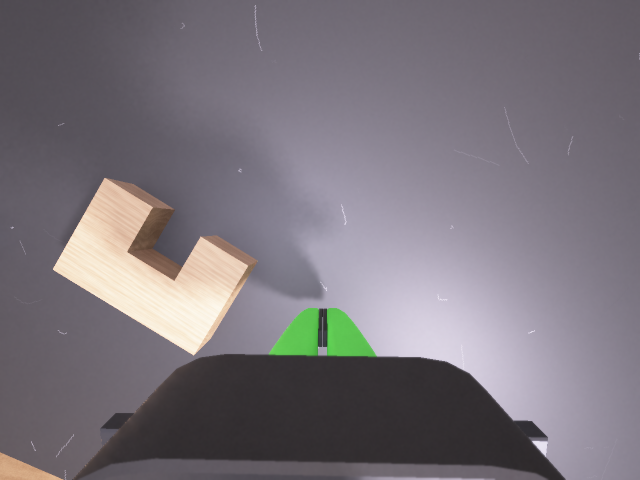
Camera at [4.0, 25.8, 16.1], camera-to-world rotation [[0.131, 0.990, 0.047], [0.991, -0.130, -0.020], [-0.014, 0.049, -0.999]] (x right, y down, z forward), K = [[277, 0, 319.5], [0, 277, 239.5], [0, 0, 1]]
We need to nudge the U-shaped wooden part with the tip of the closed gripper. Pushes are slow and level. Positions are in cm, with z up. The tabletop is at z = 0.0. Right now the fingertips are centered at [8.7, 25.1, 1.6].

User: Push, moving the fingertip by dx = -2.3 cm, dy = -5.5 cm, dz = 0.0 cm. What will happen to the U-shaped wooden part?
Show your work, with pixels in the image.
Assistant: The push goes from [322, 314] to [214, 285].
In the image, it goes mostly left.
The center of mass is at [159, 269]. Projected to the push's height, it's at [153, 270].
The push's line passes through the center of mass.
Pushing left, through the center of mass, slides it with almost no turn.
Answer: It slides along with almost no turn.

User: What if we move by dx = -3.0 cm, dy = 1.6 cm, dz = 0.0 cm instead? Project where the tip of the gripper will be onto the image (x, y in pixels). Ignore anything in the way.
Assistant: [345, 255]
